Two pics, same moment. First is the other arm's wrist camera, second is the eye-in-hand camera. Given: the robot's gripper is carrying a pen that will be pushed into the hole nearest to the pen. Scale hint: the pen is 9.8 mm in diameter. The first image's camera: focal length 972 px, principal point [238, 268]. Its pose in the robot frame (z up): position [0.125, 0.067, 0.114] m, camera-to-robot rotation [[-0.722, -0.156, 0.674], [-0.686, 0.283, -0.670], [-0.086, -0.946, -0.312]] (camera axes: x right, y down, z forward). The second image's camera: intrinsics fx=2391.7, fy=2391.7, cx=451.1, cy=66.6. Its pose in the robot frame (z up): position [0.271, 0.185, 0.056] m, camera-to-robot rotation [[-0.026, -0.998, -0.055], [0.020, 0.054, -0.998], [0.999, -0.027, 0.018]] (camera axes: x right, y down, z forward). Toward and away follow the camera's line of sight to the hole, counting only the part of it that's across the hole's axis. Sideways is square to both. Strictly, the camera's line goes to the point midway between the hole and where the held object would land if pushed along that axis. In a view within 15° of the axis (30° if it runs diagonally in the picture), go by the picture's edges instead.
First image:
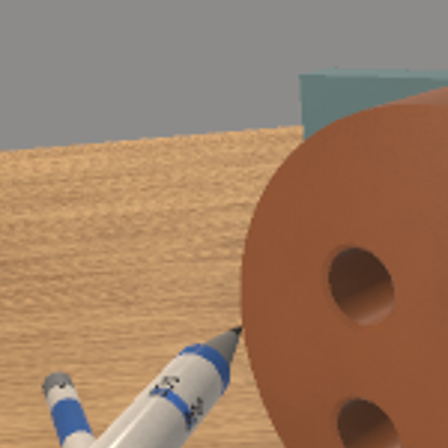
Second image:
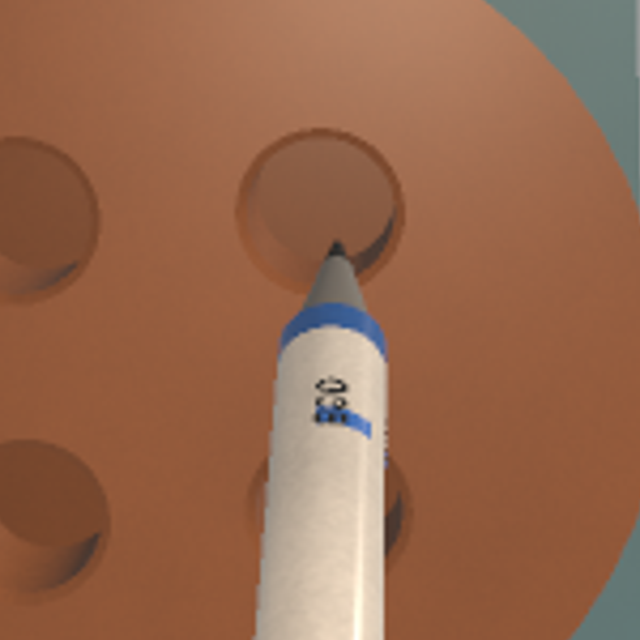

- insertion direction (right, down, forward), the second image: [-0.02, -0.05, 1.00]
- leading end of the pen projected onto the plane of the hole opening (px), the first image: [353, 274]
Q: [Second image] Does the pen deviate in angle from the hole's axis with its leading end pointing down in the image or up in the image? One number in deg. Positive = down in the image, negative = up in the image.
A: -24
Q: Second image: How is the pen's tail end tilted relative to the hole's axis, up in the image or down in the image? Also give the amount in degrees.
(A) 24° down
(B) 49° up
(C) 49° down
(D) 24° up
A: A
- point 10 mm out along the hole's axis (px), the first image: [326, 303]
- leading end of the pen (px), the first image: [239, 328]
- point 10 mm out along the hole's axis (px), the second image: [317, 223]
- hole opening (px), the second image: [320, 212]
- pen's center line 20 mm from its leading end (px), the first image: [198, 376]
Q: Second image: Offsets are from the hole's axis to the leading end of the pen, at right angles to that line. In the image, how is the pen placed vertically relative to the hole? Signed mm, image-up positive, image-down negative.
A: +0.8 mm
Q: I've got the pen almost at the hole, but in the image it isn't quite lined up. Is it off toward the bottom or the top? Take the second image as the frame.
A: top
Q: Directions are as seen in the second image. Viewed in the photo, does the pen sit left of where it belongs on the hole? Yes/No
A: No
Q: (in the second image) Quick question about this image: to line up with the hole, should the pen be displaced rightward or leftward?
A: It should be displaced leftward.
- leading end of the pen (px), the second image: [337, 244]
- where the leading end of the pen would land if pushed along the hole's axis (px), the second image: [346, 205]
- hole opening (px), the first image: [357, 288]
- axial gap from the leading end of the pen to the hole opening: 0.0339 m
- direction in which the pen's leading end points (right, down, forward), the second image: [-0.02, -0.45, 0.89]
